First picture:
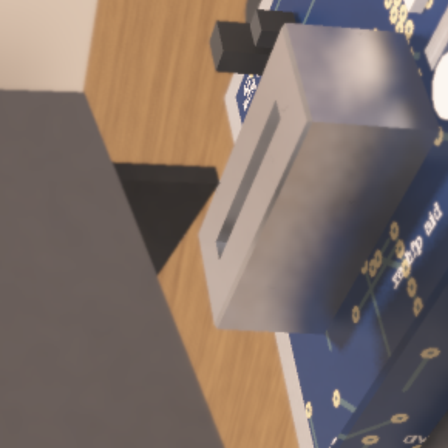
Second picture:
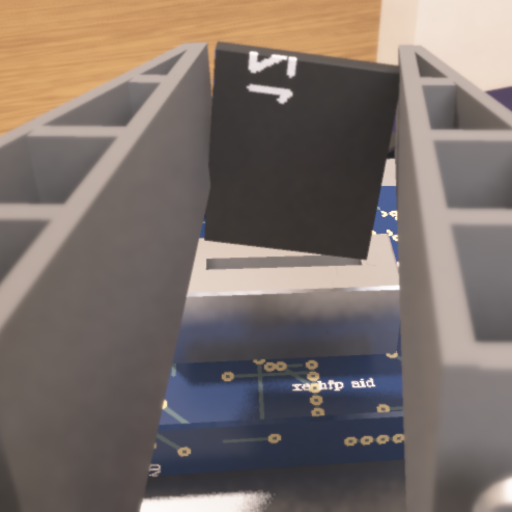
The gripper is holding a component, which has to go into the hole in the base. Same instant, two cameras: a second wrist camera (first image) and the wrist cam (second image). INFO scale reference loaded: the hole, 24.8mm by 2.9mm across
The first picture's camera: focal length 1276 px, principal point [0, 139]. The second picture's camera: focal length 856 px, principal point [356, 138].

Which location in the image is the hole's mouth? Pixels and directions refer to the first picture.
[245, 184]
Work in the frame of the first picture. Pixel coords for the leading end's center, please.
[180, 233]
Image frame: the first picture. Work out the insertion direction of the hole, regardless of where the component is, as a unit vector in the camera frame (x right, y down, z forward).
[0.99, 0.07, 0.12]
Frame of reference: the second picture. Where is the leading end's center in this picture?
[286, 246]
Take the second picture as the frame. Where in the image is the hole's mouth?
[284, 261]
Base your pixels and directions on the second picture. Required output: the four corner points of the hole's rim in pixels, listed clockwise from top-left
[206, 258], [359, 254], [362, 265], [205, 269]
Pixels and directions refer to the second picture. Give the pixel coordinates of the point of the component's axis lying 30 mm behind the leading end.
[308, 70]
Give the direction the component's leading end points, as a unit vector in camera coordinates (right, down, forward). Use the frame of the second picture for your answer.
[-0.14, 0.82, 0.55]
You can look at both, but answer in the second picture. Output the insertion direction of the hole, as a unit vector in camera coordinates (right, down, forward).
[-0.07, 0.87, 0.49]
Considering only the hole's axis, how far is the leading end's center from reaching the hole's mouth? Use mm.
8.5 mm
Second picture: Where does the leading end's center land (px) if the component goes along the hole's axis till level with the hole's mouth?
[284, 291]
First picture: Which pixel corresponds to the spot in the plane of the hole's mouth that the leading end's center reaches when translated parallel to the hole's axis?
[256, 238]
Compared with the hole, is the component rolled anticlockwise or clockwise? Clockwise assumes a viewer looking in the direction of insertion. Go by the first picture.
Clockwise
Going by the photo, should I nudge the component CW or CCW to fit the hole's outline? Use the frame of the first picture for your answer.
Nudge it 9° CCW.
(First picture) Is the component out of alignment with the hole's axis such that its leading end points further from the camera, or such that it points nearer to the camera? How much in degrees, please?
Further, 6 degrees
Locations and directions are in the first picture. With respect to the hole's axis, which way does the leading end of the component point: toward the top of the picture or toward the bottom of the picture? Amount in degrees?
Up, 1 degree
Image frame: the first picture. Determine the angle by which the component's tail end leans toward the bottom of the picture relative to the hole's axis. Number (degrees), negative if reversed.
1
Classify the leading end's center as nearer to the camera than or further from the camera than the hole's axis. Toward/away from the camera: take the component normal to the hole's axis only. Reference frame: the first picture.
Nearer
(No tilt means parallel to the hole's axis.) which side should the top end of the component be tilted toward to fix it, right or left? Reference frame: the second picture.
left
